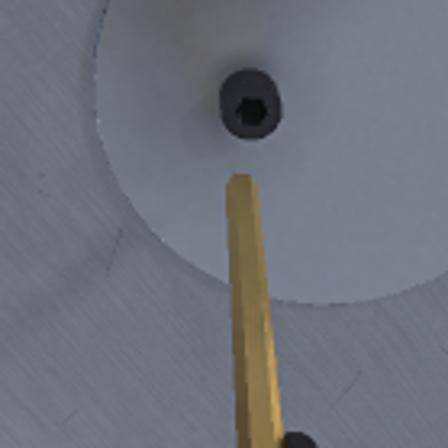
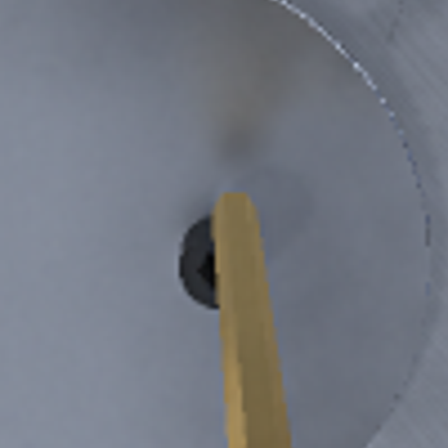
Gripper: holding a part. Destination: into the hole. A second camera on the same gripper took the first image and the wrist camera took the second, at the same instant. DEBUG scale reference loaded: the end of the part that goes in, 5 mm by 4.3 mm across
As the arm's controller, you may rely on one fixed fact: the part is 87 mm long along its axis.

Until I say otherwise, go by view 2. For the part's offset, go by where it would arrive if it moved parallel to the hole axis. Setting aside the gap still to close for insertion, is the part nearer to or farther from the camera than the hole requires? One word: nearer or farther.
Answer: nearer

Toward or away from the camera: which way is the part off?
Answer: Toward the camera

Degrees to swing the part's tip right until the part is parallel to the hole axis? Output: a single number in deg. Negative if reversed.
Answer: 1.5

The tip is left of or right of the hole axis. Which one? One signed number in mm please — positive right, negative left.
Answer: 2

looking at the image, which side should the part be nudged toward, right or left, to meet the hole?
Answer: left
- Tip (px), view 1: (240, 185)
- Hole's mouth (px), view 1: (251, 111)
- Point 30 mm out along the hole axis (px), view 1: (265, 183)
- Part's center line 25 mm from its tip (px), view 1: (246, 253)
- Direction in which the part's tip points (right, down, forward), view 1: [0.06, -0.39, 0.92]
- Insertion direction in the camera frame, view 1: [0.03, -0.40, 0.92]
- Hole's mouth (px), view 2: (221, 271)
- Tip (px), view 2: (234, 209)
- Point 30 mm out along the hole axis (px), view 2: (220, 360)
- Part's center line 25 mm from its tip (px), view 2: (241, 279)
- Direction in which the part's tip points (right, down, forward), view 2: [-0.02, -0.44, 0.90]
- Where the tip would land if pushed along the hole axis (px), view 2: (234, 192)
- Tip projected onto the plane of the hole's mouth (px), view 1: (238, 168)
